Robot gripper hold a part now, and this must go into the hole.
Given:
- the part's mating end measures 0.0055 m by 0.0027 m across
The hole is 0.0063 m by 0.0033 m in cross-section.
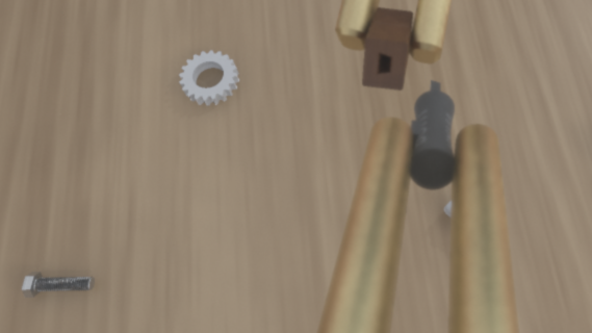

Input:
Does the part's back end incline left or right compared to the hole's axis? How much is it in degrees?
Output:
1.1° right

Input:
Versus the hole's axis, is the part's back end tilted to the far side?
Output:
yes

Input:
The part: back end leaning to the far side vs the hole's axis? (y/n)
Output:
yes

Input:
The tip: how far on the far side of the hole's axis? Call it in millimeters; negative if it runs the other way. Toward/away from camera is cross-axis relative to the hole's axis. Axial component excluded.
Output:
+3
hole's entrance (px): [384, 64]
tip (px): [435, 88]
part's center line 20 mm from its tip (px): [433, 130]
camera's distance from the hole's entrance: 16.7 cm
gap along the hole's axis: 3 mm
